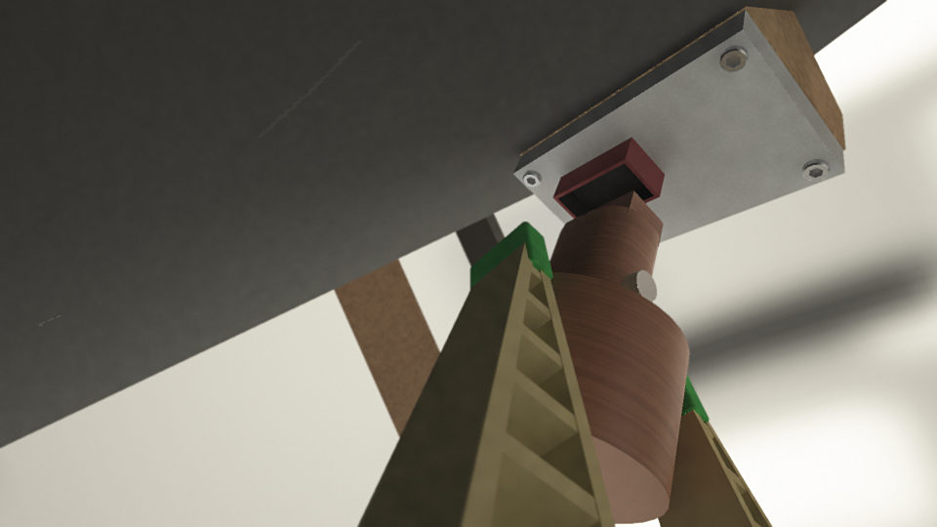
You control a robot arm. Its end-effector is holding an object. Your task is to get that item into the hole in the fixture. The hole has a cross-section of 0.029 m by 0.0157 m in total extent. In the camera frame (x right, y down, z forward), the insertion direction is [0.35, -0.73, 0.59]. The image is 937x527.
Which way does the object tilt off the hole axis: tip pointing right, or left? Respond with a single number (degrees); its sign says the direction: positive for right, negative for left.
0
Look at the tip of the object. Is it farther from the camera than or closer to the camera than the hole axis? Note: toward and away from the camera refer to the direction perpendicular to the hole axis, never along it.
Farther
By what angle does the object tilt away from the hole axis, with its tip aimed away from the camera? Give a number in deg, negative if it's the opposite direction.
0
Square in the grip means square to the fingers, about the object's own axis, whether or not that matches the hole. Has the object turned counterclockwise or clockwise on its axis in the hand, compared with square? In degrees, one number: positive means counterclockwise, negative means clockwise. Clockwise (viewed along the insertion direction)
0
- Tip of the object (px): (612, 221)
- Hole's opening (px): (603, 197)
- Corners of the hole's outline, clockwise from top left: (557, 198), (624, 163), (654, 195), (585, 226)
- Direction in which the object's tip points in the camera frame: [0.35, -0.73, 0.59]
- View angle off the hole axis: 43 degrees
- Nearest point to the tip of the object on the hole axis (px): (598, 215)
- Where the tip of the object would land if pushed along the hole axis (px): (617, 202)
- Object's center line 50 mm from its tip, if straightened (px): (577, 345)
